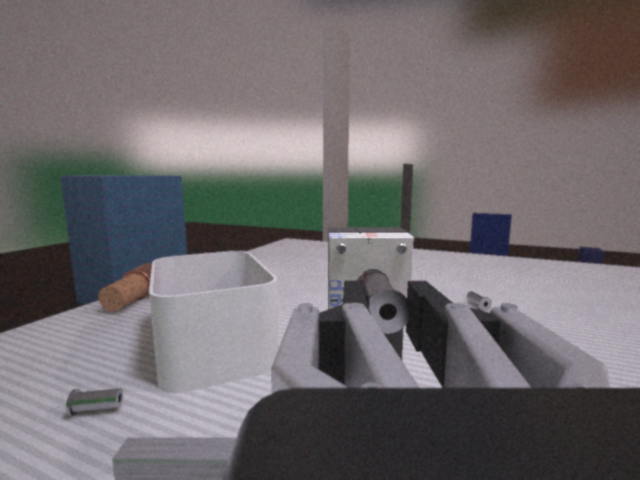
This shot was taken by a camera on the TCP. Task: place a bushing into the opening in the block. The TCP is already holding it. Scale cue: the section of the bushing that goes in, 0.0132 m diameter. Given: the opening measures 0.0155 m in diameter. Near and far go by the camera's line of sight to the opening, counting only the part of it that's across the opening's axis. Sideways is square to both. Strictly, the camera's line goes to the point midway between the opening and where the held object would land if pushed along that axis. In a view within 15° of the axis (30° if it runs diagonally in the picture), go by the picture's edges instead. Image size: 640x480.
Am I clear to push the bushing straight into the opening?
No. Shift the bushing 1.2 mm left. Then push it straight in.
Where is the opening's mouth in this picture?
(372, 285)
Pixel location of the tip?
(376, 286)
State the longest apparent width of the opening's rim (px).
32 px
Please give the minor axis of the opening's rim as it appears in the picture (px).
31 px
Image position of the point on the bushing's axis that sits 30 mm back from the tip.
(387, 310)
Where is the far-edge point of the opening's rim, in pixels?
(379, 299)
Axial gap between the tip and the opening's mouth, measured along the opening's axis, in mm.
3.5 mm
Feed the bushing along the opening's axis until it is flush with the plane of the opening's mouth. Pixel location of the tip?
(374, 284)
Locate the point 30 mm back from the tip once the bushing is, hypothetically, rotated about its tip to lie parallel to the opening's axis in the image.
(387, 310)
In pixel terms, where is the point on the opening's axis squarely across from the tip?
(373, 287)
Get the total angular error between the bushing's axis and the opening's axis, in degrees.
0°
